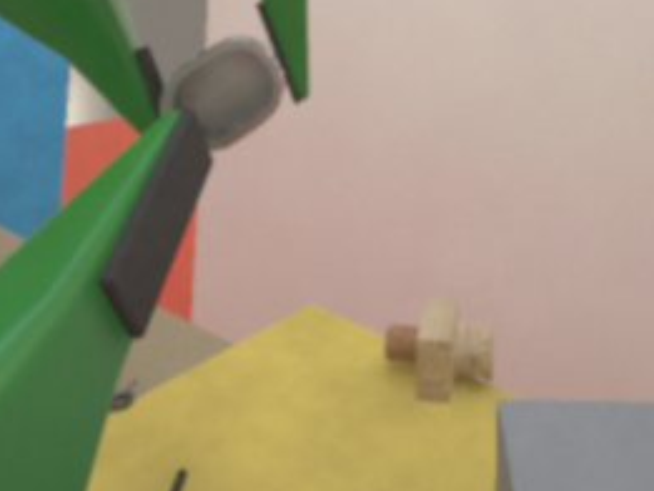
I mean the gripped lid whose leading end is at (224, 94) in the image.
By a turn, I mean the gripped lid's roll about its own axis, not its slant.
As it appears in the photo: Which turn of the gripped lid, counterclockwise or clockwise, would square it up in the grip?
clockwise
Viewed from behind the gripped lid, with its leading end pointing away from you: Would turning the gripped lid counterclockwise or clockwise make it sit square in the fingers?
counterclockwise
